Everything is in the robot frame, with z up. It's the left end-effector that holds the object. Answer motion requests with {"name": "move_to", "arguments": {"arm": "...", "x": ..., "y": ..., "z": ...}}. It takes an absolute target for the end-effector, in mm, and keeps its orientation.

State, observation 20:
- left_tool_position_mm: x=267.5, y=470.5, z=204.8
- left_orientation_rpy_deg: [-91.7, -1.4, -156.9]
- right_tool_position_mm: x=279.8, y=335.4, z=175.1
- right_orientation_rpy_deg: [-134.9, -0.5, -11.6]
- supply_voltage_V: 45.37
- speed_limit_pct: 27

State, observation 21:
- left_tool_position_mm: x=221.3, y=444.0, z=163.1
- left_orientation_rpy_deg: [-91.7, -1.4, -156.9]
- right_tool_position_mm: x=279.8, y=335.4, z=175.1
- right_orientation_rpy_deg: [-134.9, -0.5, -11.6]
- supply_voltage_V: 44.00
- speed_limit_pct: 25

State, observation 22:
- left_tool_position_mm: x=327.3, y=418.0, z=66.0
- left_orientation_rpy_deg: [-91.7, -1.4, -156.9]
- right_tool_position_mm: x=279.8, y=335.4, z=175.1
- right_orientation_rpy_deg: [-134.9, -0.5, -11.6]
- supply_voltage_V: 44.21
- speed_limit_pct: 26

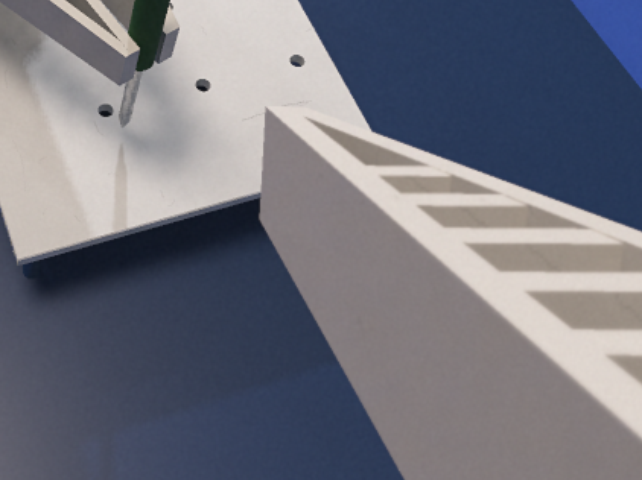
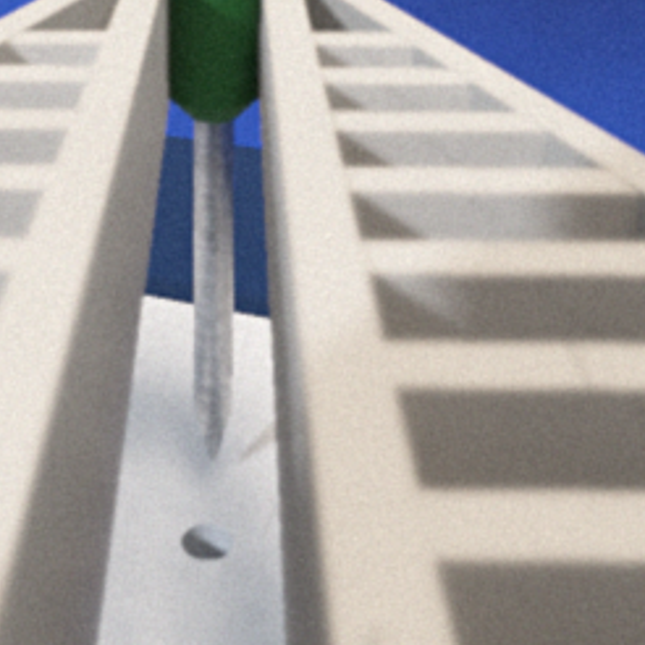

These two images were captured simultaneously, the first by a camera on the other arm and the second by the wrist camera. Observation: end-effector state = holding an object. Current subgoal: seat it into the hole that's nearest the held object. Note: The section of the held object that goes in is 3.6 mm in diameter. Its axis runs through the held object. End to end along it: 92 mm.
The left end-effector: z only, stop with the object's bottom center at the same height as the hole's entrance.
{"name": "move_to", "arguments": {"arm": "left", "x": 327.3, "y": 418.0, "z": 63.8}}
